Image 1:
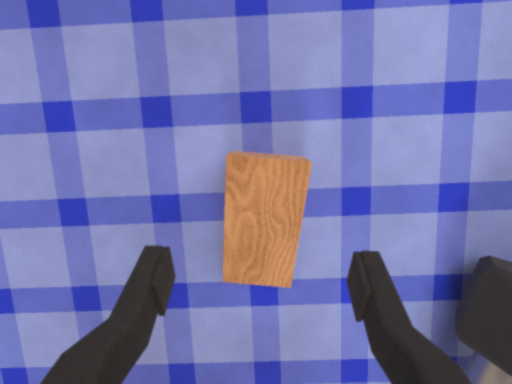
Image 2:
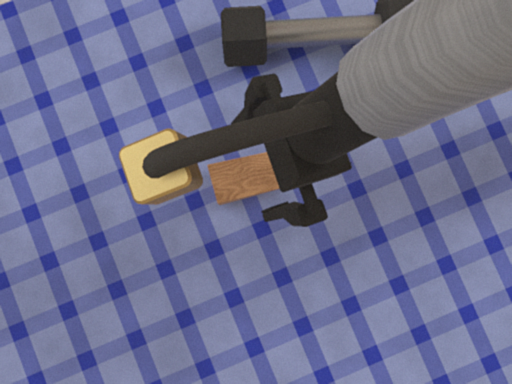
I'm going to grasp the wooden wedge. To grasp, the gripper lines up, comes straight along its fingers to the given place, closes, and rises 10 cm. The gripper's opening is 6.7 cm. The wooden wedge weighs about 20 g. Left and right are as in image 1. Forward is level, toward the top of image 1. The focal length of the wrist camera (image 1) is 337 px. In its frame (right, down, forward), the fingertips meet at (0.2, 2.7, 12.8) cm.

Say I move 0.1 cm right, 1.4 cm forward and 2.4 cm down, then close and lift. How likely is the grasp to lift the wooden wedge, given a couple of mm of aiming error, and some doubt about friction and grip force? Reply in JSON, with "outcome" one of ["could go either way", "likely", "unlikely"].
{"outcome": "could go either way"}

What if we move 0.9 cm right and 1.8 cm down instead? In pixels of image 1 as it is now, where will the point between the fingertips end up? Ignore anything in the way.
(282, 247)

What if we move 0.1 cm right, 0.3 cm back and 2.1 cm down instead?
(262, 252)
